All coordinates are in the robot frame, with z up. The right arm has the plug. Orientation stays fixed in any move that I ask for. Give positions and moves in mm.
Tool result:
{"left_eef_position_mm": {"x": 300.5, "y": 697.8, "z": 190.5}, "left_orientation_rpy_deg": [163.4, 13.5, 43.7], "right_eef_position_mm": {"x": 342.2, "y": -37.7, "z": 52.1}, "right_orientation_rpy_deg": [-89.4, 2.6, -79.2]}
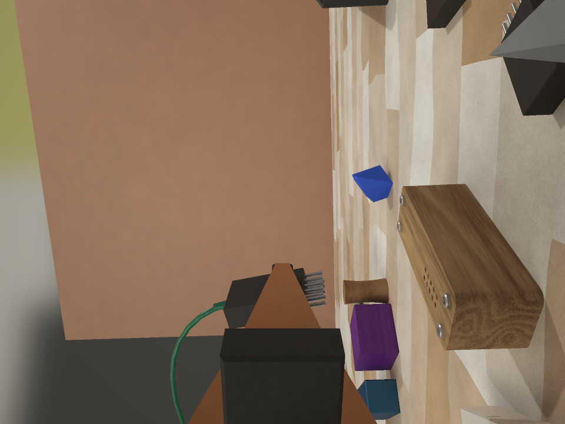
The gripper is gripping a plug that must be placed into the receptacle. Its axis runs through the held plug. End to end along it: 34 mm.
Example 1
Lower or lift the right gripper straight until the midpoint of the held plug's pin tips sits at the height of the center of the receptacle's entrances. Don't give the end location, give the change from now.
{"x": 0.0, "y": 0.0, "z": -37.2}
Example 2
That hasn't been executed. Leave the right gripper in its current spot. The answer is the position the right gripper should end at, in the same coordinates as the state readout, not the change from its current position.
{"x": 342.2, "y": -37.7, "z": 52.1}
